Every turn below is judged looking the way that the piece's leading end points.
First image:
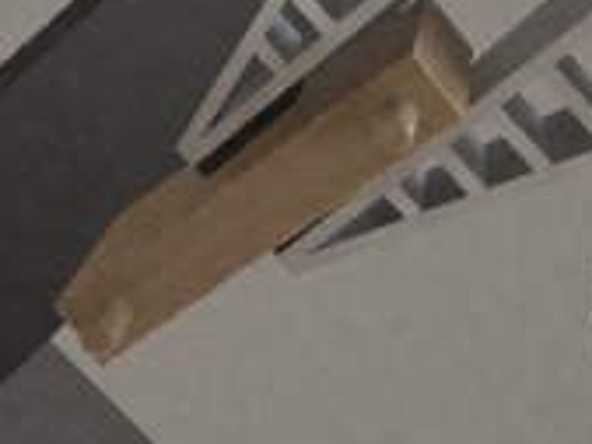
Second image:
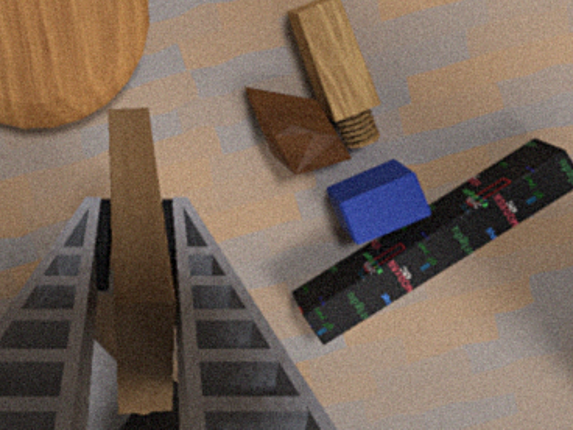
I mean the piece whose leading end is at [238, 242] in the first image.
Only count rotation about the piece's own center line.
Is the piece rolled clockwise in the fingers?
No
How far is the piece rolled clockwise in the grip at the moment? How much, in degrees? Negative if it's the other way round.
-4
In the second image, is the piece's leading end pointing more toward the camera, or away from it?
Away
